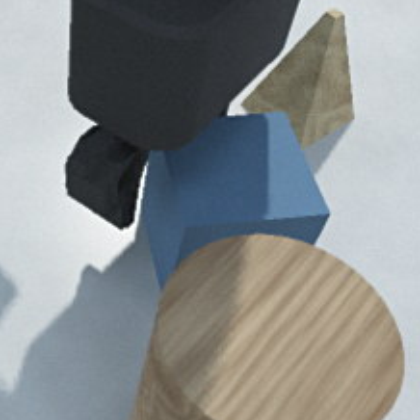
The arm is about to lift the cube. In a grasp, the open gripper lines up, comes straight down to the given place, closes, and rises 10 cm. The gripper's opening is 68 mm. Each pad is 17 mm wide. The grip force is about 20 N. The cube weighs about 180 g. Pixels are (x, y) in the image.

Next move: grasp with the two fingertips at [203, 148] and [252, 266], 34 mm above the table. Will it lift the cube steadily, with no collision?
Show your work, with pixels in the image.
Way in: clear.
The fingers overlap it by 25 mm from their tips.
Width at the pads: 58 mm
Once gripped, the pads press on it head-on.
Weight: about 180 g
Center of mass: [223, 210], 0 mm horizontally from the middle of where it's gripped
The pads can hold that.
Answer: Yes.
